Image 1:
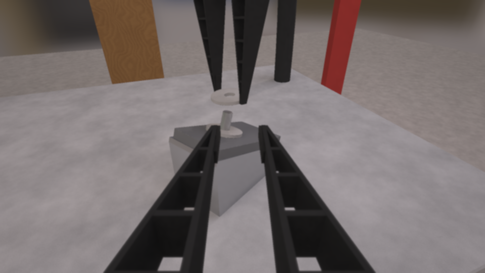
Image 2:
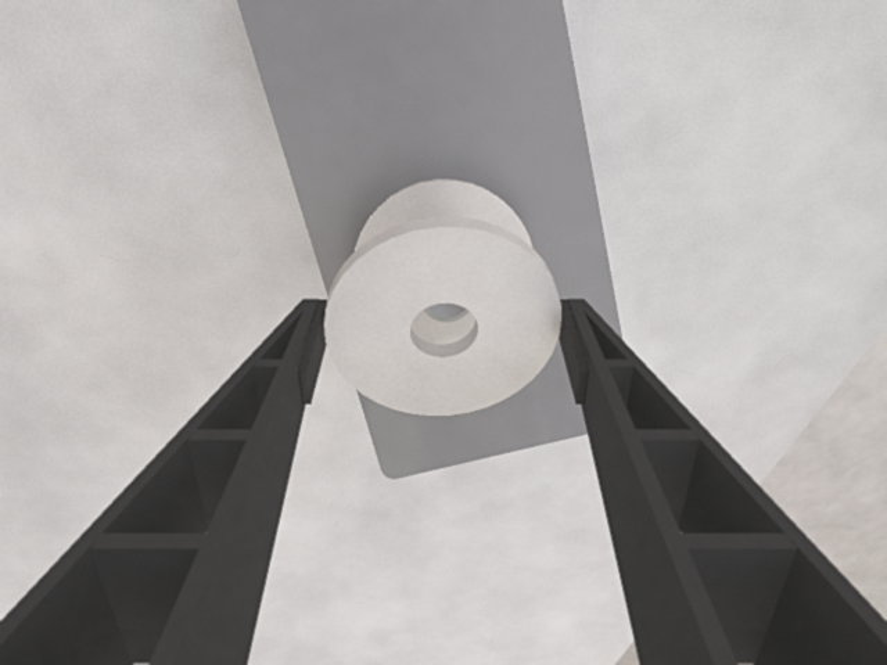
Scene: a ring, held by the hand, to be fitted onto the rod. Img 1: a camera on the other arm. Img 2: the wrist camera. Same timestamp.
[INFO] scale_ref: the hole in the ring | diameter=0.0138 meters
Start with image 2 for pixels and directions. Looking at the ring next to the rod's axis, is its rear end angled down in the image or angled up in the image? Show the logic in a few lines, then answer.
Leading end at [442, 318]
10 mm back along its center line: [446, 348]
If it were straight, that would be at [444, 333]
The difference has a component of 16.9 px down in the image
At about 4.9 px/mm, that's 16.9 / 4.9 = 3.4 mm
Its rear end leans asin(3.4 / 10) = 20° that way, so its leading end points up in the image
Final answer: down
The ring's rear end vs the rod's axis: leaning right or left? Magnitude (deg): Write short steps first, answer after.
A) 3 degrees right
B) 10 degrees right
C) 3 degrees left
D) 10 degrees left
Leading end at [442, 318]
10 mm back along its center line: [446, 348]
If it were straight, that would be at [444, 333]
The difference has a component of 2.4 px right
At about 5.16 px/mm, that's 2.4 / 5.16 = 0.5 mm
Its rear end leans asin(0.5 / 10) = 3° that way, so its leading end points left
Final answer: A
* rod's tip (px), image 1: [228, 111]
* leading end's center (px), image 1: [229, 97]
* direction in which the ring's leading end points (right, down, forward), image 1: [0.05, 0.86, 0.52]
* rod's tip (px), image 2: [447, 296]
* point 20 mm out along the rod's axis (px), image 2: [450, 321]
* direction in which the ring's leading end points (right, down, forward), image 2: [-0.07, -0.61, 0.79]
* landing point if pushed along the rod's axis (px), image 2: [440, 297]
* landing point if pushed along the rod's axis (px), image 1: [227, 110]
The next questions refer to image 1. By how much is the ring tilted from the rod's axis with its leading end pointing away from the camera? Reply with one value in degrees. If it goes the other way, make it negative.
15
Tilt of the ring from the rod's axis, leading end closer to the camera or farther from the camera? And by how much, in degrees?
15 degrees farther
